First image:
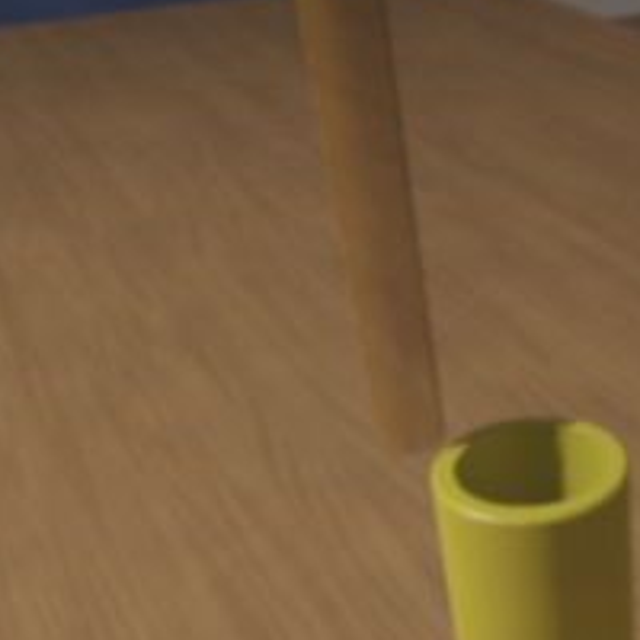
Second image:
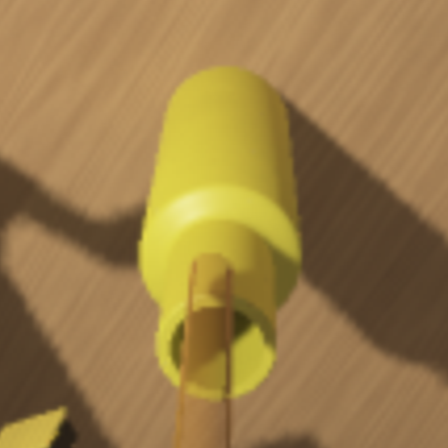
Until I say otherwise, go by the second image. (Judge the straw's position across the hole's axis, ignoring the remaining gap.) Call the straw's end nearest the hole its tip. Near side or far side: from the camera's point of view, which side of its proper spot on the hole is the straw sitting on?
Near side

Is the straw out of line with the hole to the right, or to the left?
left

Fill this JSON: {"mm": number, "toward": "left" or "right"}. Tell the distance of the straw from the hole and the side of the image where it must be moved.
{"mm": 1.5, "toward": "right"}

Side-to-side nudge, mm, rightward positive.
1.5 mm
